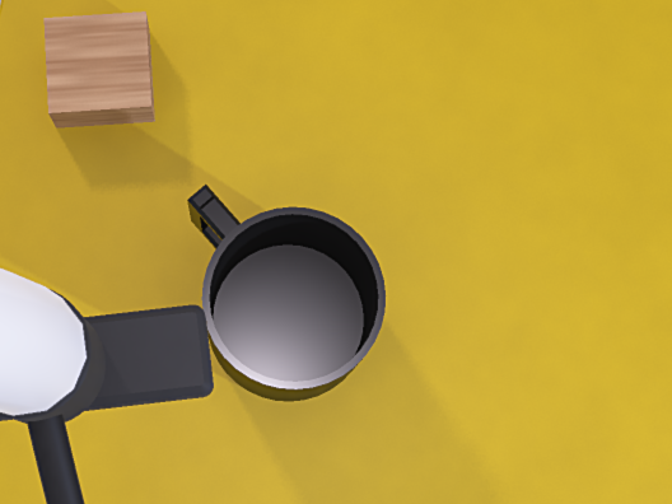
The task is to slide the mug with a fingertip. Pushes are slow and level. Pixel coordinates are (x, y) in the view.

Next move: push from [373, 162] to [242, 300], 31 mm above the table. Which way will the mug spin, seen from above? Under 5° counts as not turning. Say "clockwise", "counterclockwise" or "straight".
counterclockwise
